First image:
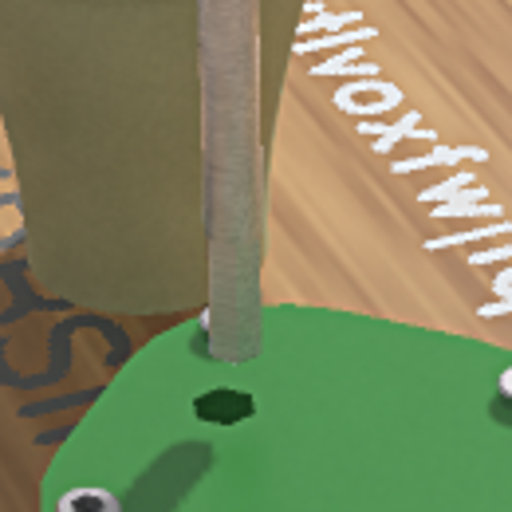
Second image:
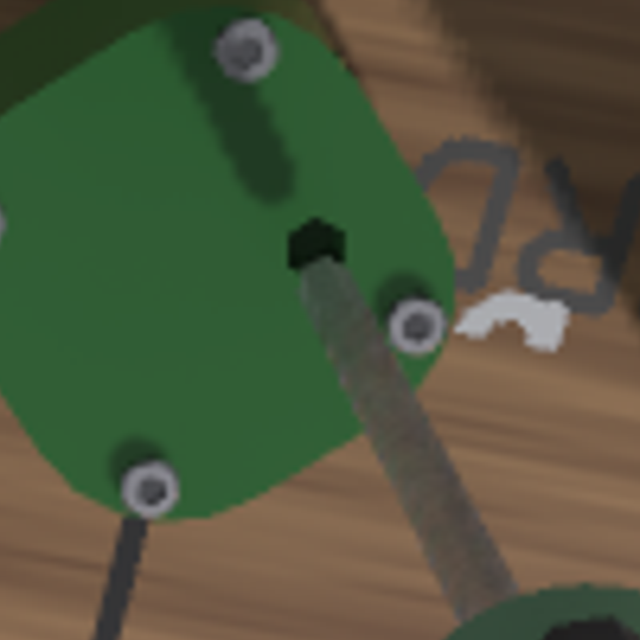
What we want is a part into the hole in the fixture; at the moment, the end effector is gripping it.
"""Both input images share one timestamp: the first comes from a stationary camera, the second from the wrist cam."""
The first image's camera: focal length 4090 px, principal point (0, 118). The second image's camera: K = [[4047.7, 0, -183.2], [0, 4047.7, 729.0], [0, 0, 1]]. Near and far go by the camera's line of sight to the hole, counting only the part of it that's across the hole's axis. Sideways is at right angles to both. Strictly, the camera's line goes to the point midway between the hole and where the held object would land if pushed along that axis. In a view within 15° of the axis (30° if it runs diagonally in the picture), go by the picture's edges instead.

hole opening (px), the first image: (224, 406)
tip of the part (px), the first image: (235, 350)
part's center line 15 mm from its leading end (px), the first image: (231, 168)
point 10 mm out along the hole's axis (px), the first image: (219, 289)
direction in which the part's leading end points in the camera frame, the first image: [0.05, 0.86, 0.50]
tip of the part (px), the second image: (322, 281)
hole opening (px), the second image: (315, 248)
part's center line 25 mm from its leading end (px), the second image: (384, 402)
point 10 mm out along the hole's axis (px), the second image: (337, 290)
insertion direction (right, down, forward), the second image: [-0.04, -0.41, 0.91]
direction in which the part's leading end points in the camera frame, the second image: [-0.05, -0.42, 0.90]
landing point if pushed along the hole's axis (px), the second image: (313, 263)
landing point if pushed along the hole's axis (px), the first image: (237, 401)

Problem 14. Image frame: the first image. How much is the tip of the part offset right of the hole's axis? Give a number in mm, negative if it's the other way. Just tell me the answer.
1.0

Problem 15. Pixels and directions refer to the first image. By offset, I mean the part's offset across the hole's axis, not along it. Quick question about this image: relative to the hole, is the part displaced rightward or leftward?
It's displaced rightward.

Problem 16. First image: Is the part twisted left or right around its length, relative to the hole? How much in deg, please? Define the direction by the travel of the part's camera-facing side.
Hard to tell from this view: somewhere between 11° left and 17° right. A closer look or another angle would help.

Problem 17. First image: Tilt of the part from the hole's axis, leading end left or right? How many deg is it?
1° left

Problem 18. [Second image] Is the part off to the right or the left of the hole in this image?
The left
